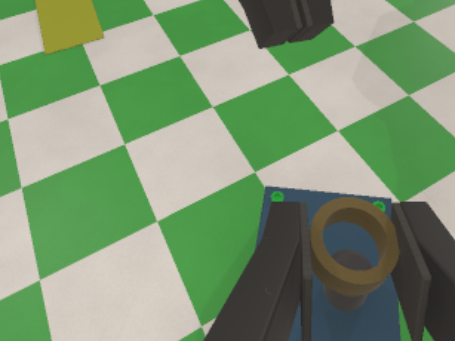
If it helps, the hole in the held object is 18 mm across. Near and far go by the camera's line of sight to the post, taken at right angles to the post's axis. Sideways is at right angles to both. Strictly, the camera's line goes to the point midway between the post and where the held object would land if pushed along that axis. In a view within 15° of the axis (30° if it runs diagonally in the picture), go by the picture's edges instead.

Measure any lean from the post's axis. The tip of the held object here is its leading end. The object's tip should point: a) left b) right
b

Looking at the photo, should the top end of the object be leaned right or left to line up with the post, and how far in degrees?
Left, 6°

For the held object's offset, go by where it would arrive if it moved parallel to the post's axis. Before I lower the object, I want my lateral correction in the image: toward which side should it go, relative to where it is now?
The right.

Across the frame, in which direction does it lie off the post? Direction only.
left
